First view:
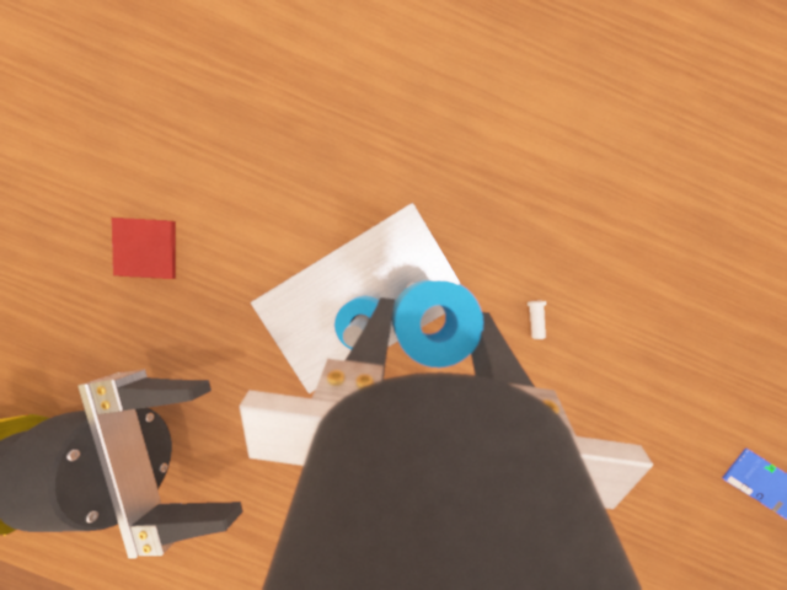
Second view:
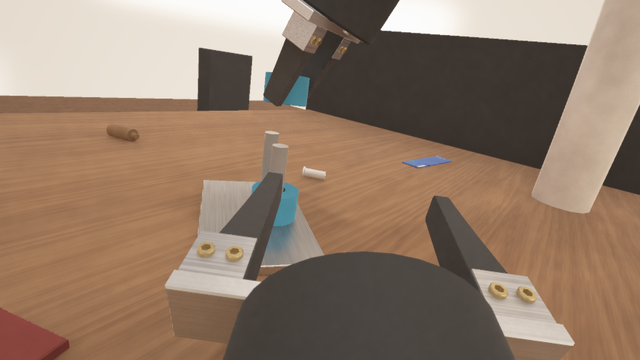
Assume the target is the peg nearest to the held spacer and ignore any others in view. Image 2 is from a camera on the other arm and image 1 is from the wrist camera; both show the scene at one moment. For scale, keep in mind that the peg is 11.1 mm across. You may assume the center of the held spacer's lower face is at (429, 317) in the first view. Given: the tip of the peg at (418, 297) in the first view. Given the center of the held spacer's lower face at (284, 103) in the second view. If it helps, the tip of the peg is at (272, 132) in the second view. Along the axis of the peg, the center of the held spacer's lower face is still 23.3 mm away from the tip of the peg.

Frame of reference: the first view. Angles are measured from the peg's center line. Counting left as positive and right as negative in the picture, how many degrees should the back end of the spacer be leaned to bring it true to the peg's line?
5°

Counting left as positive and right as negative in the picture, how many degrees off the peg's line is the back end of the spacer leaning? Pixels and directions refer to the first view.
-5°

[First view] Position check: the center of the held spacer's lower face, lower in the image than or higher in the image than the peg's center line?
lower

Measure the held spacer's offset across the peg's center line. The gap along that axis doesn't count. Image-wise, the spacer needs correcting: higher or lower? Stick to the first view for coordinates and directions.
Higher

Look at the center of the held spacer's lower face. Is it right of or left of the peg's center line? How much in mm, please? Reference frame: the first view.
right, 3.6 mm

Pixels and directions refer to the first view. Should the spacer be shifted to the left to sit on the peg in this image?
Yes

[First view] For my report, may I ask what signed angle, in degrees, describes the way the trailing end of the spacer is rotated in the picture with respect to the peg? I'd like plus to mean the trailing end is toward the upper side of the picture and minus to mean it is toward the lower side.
+2°

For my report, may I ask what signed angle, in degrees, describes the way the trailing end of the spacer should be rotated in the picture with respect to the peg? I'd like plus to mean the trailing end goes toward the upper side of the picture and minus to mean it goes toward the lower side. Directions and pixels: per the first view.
-2°
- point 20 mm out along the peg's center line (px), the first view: (420, 302)
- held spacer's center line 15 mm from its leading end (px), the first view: (436, 321)
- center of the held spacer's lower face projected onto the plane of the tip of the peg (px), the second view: (281, 133)
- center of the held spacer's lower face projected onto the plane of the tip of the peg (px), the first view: (425, 310)

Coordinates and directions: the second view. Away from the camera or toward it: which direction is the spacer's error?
Away from the camera.

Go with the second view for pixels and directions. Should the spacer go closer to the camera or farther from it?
Closer
